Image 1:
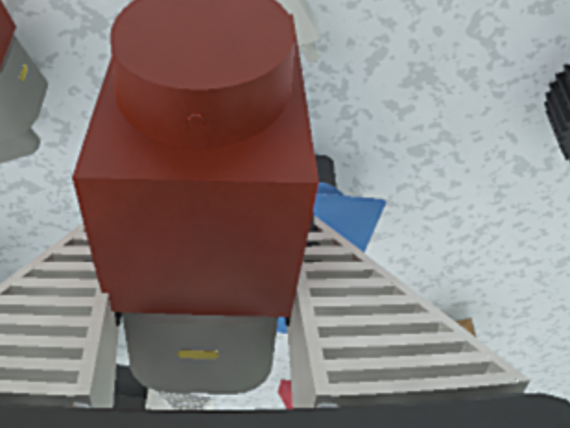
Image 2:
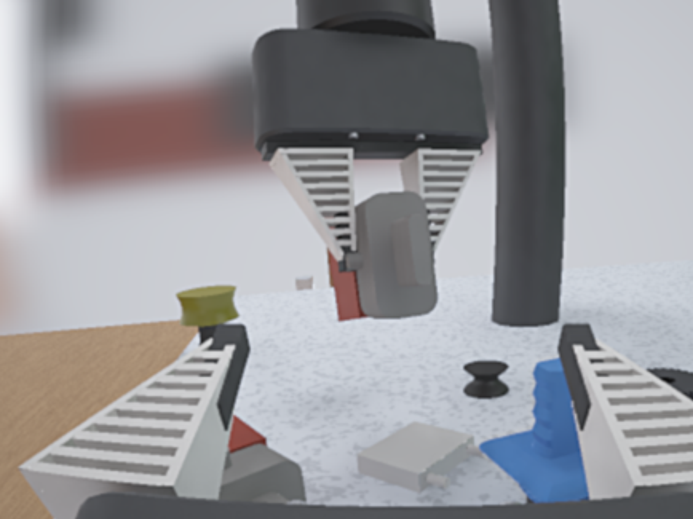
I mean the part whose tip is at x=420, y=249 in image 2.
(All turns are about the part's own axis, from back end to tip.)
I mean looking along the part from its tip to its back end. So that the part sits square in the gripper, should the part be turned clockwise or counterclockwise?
clockwise
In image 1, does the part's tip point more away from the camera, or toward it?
away
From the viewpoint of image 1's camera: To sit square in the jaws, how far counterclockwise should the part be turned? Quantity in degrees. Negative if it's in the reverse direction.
3
